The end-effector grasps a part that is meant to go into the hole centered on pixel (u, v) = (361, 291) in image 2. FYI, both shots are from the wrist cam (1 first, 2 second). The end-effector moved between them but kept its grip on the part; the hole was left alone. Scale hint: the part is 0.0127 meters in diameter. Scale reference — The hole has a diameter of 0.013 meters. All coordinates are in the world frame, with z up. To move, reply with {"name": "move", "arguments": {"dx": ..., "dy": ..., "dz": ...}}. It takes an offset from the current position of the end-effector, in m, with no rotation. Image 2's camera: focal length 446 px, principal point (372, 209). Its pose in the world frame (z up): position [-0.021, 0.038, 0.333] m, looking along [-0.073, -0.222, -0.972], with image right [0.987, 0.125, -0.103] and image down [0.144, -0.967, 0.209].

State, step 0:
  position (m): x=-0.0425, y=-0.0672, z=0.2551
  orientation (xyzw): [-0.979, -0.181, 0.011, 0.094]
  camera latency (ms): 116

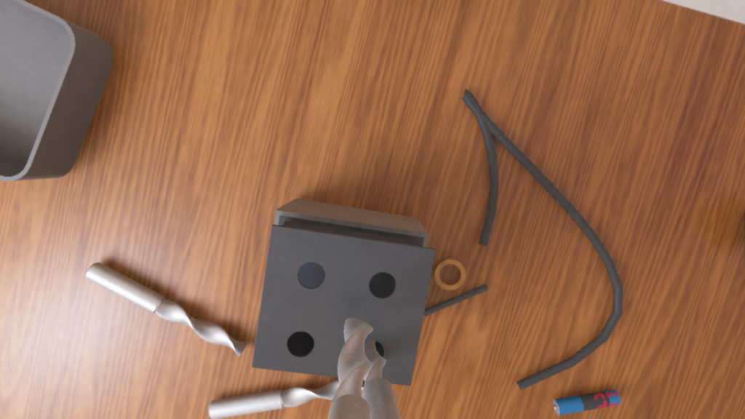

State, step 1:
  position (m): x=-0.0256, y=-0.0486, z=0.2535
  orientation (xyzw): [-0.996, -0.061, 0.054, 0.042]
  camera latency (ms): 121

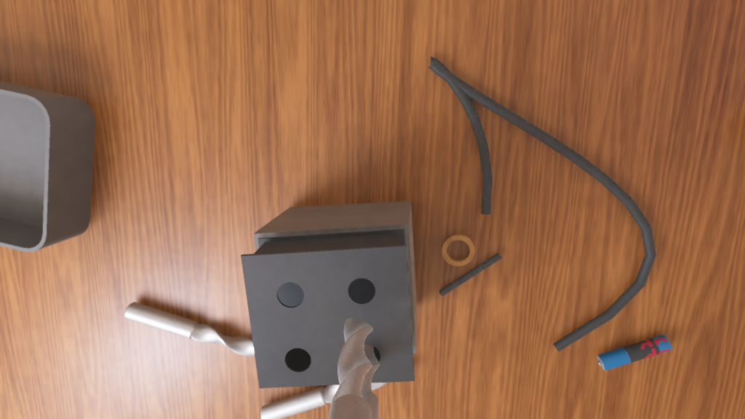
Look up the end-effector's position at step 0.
x=-0.0425, y=-0.0672, z=0.2551

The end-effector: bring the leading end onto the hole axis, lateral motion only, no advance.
{"name": "move", "arguments": {"dx": -0.0008, "dy": 0.0100, "dz": -0.0001}}

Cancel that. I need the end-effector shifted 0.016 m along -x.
{"name": "move", "arguments": {"dx": -0.0160, "dy": 0.0000, "dz": 0.0000}}
